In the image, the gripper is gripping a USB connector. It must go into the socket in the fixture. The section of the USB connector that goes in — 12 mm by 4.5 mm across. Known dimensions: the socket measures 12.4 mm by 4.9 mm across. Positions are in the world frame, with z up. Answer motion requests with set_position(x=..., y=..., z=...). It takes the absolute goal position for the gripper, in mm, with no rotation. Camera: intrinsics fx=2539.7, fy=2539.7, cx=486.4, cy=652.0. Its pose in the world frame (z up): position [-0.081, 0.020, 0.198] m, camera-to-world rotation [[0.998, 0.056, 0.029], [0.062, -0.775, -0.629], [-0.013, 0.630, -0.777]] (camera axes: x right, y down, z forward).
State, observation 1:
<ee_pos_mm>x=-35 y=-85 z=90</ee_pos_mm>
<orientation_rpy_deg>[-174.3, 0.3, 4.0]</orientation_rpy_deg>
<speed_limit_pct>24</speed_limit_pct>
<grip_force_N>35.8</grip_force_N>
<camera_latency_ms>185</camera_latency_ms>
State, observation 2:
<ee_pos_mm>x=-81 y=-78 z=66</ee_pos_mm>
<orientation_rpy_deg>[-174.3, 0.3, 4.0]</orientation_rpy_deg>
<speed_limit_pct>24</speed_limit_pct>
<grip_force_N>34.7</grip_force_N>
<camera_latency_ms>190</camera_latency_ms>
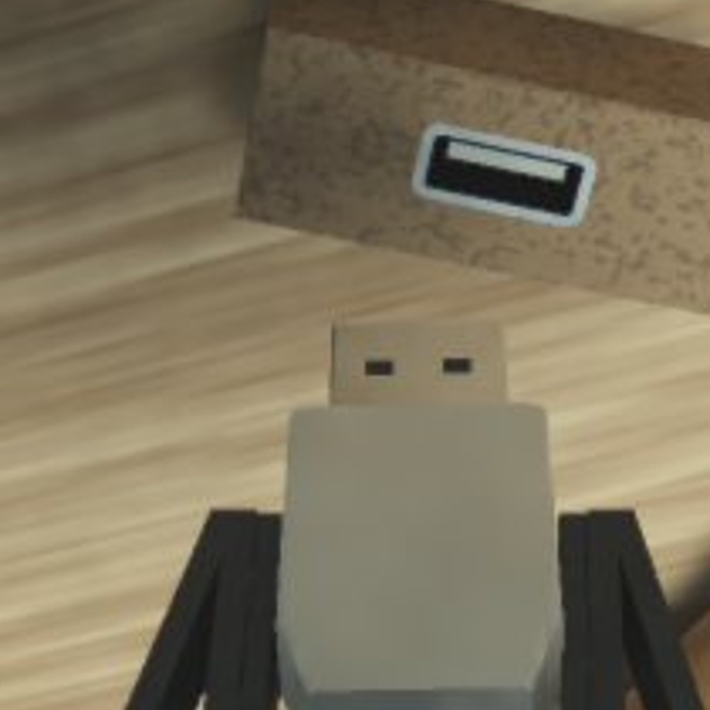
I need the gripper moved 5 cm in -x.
set_position(x=-131, y=-78, z=66)
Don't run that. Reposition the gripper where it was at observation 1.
set_position(x=-35, y=-85, z=90)
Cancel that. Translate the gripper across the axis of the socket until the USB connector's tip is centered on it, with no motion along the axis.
set_position(x=-75, y=-81, z=66)
